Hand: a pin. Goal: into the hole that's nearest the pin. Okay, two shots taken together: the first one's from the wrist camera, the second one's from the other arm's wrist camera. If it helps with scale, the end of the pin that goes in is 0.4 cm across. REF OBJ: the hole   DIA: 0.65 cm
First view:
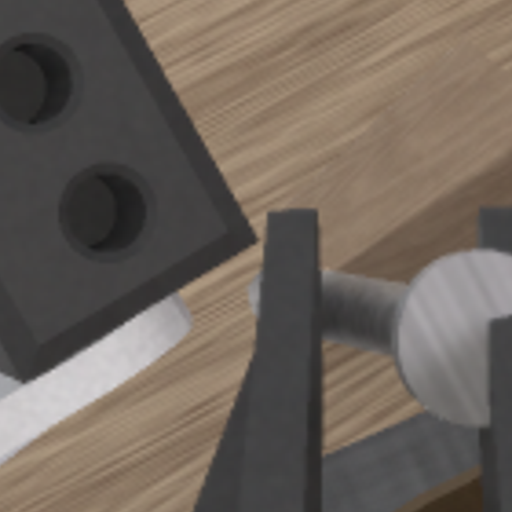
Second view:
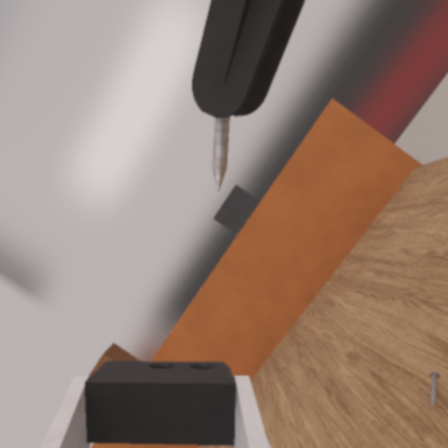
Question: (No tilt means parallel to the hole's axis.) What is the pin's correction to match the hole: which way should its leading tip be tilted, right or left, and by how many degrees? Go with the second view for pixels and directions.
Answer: Right, 3 degrees

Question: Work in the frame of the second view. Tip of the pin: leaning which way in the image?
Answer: Left

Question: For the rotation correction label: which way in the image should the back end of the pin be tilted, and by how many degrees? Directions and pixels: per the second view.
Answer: Left, 3°

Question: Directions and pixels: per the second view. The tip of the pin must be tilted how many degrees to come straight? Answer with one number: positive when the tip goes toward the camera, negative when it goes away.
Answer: -2°

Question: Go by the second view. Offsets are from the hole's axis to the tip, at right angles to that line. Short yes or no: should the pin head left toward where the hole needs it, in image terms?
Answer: Yes

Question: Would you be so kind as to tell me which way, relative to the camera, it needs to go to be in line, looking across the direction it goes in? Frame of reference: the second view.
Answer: Away from the camera
